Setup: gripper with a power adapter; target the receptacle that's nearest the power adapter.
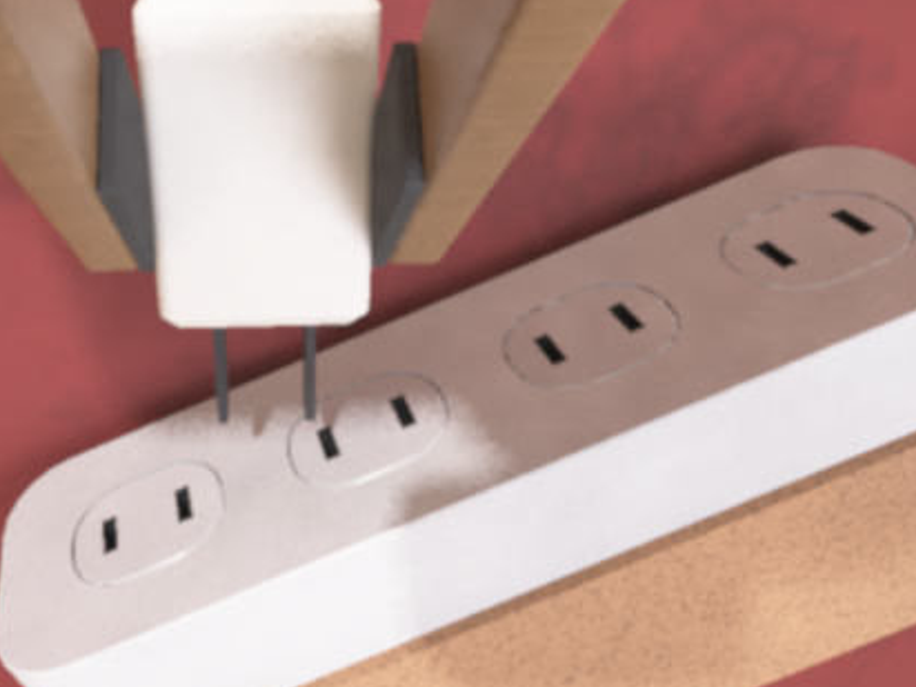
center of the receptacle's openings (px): [365, 427]
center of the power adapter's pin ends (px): [266, 410]
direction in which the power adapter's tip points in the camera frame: [0.02, 0.87, 0.49]
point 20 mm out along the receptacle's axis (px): [324, 332]
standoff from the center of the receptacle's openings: 11.8 mm
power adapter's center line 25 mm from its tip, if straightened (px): [200, 280]
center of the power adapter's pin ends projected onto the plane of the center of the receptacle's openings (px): [293, 463]
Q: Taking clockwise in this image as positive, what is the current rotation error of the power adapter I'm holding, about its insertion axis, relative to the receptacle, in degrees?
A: +9°
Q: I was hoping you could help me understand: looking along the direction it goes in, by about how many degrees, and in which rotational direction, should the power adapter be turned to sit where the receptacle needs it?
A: 9° counterclockwise
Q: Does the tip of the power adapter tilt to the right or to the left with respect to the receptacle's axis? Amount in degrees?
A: 20 deg left
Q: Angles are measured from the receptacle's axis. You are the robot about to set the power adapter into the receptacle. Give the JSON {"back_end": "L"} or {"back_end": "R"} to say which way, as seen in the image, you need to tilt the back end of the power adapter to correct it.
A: {"back_end": "L"}
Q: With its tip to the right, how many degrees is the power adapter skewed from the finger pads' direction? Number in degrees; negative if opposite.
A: 0
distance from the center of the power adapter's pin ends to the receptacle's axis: 12.6 mm
